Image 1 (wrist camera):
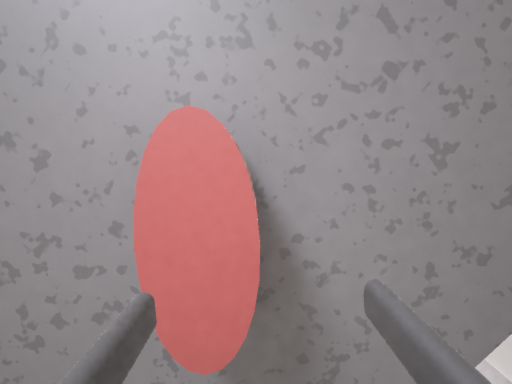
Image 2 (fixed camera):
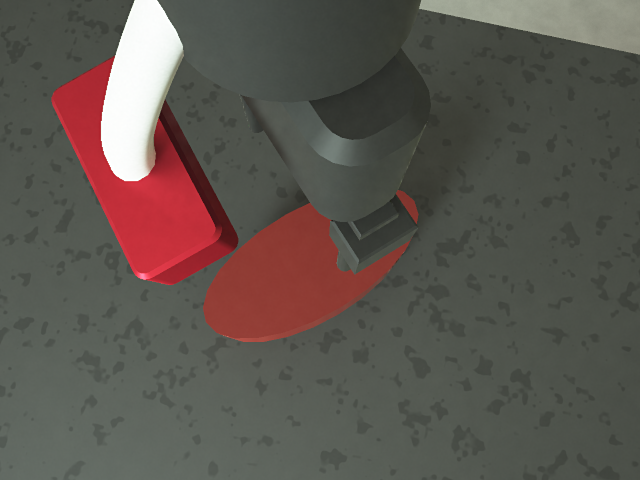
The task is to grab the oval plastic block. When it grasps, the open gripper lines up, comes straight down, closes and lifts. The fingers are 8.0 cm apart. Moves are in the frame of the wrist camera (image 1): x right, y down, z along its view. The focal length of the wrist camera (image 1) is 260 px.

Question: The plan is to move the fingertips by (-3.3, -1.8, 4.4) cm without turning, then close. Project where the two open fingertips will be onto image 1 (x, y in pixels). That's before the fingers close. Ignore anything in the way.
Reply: (127, 241) and (271, 234)

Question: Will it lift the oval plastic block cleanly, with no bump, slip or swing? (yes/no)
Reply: yes
